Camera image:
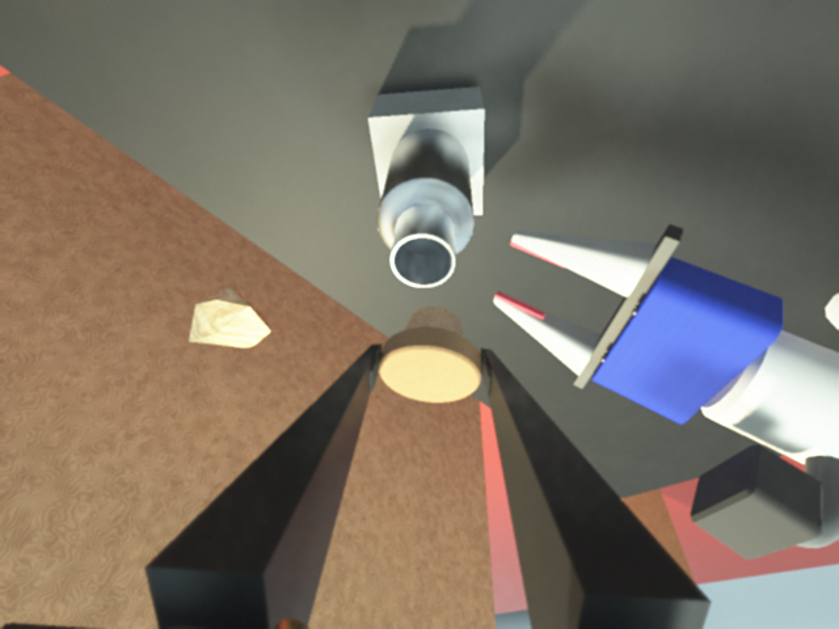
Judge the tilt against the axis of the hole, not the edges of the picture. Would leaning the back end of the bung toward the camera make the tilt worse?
No

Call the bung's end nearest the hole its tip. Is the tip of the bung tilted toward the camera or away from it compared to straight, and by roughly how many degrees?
Toward the camera, 6°

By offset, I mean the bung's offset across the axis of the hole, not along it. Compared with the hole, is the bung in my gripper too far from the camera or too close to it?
It's too far from the camera.

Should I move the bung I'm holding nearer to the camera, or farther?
I should move it nearer.

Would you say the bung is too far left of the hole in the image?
No

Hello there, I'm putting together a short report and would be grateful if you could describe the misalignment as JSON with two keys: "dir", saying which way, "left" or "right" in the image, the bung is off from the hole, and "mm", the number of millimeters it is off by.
{"dir": "right", "mm": 8}

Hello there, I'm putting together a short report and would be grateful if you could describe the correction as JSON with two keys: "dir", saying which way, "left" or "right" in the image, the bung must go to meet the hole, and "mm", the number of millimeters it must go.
{"dir": "left", "mm": 8}

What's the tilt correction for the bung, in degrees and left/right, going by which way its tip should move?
4° left

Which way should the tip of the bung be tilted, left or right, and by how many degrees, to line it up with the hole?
Left, 4 degrees
